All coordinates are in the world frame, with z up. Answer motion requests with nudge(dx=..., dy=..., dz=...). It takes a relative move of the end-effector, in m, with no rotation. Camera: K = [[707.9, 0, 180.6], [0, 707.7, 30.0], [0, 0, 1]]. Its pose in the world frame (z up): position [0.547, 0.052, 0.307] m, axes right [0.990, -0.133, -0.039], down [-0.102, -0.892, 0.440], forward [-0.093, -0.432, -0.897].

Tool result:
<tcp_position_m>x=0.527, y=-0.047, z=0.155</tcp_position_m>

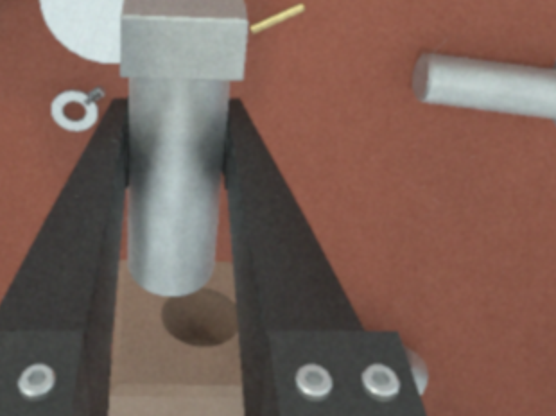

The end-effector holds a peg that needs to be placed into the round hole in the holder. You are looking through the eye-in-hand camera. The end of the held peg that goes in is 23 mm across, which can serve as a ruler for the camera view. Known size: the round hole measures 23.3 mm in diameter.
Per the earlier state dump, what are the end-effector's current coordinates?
x=0.527, y=-0.047, z=0.155
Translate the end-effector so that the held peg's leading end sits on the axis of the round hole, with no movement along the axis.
nudge(dx=0.009, dy=-0.002, dz=-0.007)
